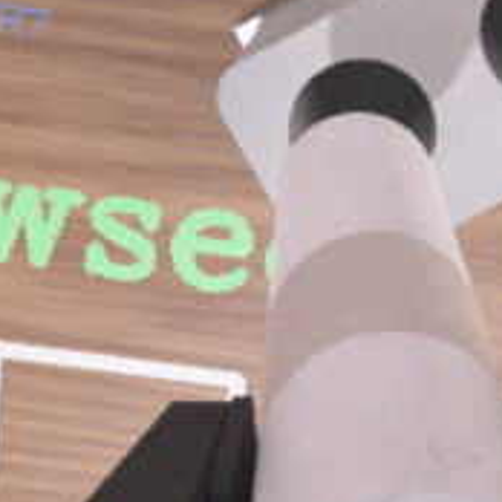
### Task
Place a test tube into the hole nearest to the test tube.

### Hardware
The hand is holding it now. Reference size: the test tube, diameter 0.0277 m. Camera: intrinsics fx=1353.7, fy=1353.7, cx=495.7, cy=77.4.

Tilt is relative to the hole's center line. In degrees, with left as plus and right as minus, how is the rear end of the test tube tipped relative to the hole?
-5°
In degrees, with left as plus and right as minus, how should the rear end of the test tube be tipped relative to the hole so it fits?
+5°
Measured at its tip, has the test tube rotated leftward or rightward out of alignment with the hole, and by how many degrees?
Leftward, 5°
